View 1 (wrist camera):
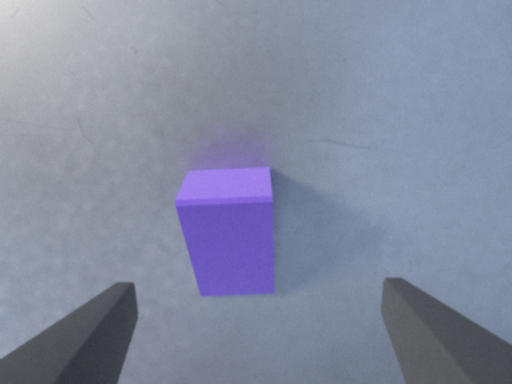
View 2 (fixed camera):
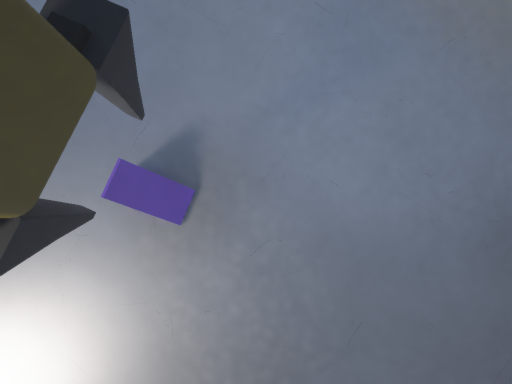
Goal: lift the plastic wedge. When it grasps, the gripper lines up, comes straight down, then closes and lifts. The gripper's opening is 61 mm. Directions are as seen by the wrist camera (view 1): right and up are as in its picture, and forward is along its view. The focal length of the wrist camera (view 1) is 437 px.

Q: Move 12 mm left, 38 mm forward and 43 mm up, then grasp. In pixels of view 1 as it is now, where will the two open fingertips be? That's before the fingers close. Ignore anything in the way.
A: [133, 143] and [315, 139]

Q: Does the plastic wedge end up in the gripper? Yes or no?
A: No
